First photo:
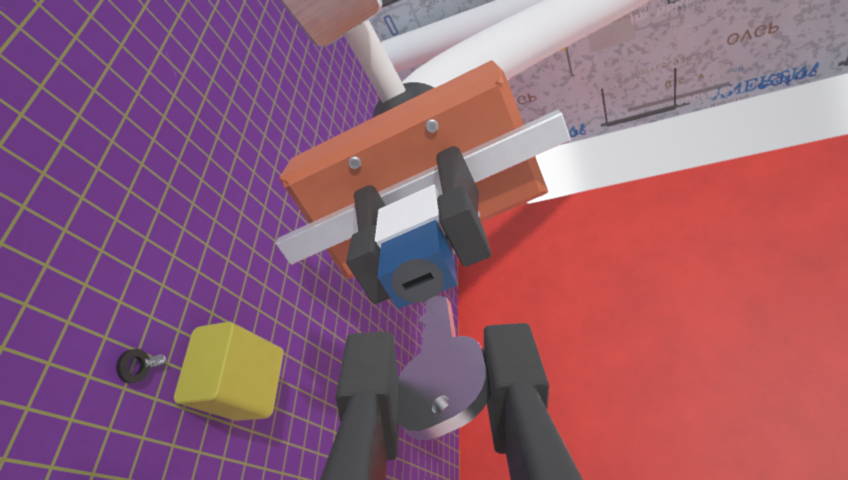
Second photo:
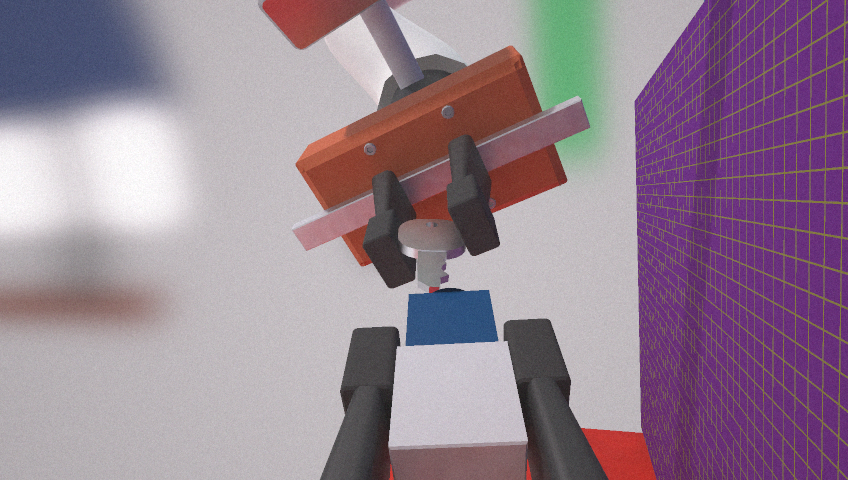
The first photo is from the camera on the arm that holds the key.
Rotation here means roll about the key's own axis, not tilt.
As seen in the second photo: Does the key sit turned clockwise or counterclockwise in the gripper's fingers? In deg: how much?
28 degrees clockwise
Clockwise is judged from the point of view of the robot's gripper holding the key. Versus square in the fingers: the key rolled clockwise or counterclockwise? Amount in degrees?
28 degrees counterclockwise
